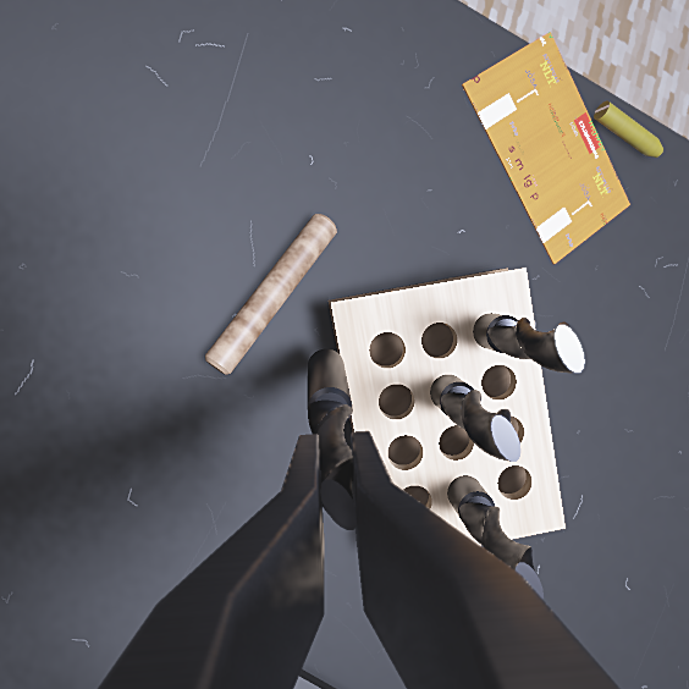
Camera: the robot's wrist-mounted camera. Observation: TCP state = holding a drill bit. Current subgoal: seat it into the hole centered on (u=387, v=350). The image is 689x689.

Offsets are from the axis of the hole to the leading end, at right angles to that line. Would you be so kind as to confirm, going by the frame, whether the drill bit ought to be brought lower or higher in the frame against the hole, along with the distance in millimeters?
Higher, 4.8 mm

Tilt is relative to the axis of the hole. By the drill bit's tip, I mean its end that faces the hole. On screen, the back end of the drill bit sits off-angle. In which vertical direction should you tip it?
Up

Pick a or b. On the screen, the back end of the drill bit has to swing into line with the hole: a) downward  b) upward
b

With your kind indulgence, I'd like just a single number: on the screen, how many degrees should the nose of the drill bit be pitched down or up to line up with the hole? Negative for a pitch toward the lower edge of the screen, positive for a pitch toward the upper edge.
-10°

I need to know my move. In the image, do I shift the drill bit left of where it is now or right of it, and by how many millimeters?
Right of it, 21.1 mm

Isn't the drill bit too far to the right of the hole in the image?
No

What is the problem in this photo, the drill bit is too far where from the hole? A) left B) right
A
